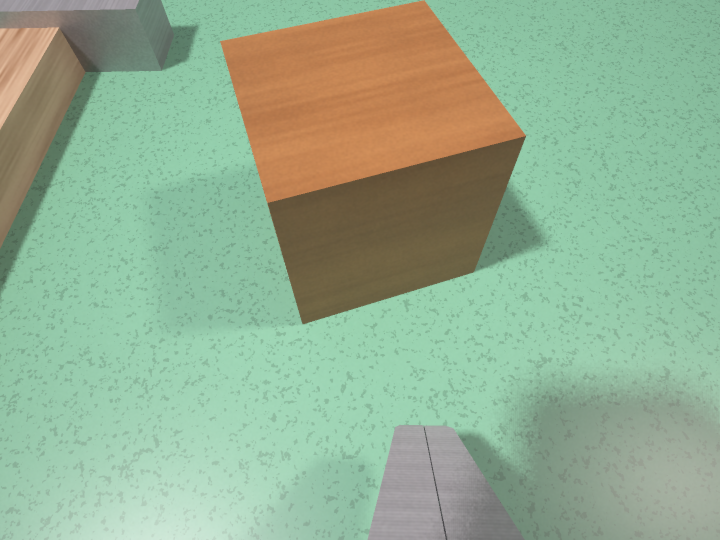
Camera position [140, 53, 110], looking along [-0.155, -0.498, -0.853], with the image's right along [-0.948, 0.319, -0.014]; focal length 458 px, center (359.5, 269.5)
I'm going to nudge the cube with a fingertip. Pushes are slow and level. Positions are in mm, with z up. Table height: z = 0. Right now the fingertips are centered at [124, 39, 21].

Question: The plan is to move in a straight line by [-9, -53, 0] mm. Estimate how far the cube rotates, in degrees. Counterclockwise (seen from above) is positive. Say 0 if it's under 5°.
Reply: 0

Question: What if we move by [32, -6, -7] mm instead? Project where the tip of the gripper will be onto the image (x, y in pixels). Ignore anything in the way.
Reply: [255, 463]
